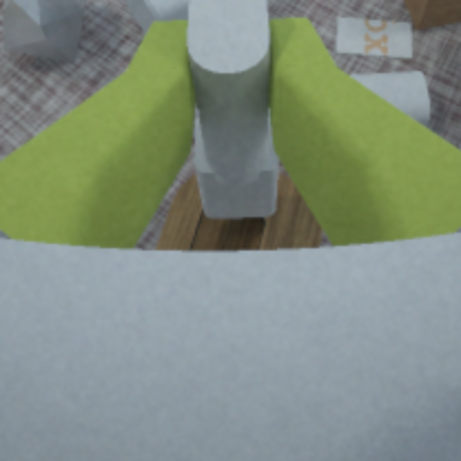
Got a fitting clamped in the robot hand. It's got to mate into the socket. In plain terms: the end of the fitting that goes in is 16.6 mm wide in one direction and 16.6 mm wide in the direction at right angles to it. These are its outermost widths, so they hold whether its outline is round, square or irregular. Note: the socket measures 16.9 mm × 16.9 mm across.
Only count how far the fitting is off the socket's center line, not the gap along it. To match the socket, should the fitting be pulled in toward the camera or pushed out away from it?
Pulled in
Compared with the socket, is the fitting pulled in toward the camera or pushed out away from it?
Pushed out
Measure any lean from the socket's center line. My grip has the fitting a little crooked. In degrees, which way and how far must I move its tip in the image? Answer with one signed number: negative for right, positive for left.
2°
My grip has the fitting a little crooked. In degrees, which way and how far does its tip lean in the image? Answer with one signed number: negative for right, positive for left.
-2°
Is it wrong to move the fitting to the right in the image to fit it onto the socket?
Yes
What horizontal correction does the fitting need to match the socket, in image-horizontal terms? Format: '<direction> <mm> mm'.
left 2.9 mm
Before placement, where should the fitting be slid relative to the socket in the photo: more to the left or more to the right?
It should be slid more to the left.
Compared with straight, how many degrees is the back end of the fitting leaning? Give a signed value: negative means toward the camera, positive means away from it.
+2°
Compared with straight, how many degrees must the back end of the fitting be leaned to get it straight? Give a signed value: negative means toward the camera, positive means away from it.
-2°
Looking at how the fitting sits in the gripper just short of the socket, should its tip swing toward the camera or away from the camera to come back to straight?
Its tip should swing 2° away from the camera.
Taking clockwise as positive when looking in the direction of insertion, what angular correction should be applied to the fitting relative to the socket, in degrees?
15°
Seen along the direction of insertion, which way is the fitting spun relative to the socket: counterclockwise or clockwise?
It's spun counterclockwise.
